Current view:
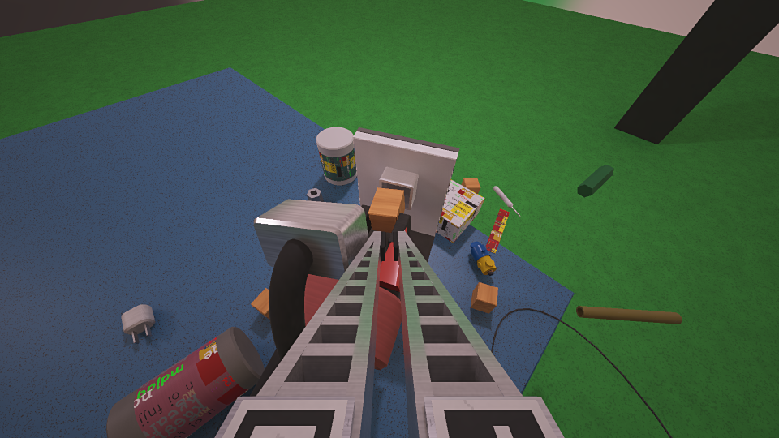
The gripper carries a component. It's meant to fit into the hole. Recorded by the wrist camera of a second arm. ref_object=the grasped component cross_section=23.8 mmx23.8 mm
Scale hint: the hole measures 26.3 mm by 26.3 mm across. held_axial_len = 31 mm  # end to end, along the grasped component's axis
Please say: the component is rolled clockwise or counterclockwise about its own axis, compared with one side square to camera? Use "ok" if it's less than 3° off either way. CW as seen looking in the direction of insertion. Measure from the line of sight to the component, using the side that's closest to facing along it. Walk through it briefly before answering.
Across its leading end, its midline runs from [380, 196] to [403, 199]
Square to the camera, that would run from [380, 194] to [403, 201]
So it's rolled about 16° counterclockwise
So: Counterclockwise

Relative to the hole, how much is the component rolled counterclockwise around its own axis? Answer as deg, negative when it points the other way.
6

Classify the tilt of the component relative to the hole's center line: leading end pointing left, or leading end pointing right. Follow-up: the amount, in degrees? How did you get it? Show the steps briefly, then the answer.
Leading end at [391, 197]
30 mm back along its center line: [383, 223]
If it were straight, that would be at [381, 222]
The difference has a component of 2.8 px right
At about 1.19 px/mm, that's 2.8 / 1.19 = 2.4 mm
Its back end leans asin(2.4 / 30) = 5° that way, so its leading end points left
So: Left, 5°

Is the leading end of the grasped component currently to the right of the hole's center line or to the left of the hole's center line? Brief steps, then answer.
Leading end at [391, 197], hole at [395, 195]
Gap along the axis ≈ 2.4 mm
Pushed straight in, it lands at [392, 195]
Its miss has a component of 2.5 px left
Scale that way ≈ 1.1 px/mm
Offset = 2.5 / 1.1 = 2.3 mm
So: Left
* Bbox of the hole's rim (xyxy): [381, 181, 410, 208]
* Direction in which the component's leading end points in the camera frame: [0.23, -0.77, 0.59]
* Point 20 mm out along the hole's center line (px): [388, 211]
